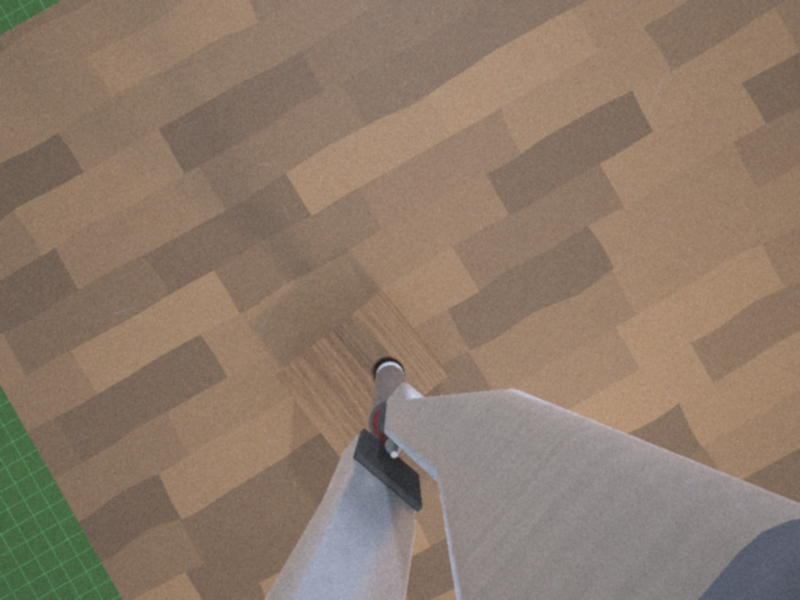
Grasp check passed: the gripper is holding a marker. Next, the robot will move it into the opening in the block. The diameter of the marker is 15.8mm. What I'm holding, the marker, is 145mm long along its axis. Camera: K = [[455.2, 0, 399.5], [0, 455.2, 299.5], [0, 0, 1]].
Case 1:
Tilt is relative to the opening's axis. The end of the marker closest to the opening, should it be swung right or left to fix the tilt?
It should be swung right.
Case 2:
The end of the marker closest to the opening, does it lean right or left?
It leans left.
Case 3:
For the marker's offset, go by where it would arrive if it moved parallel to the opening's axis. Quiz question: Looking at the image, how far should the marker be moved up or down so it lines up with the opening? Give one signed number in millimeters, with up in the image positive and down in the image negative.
+1 mm
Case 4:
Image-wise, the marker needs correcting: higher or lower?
Higher
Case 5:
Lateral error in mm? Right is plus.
1 mm
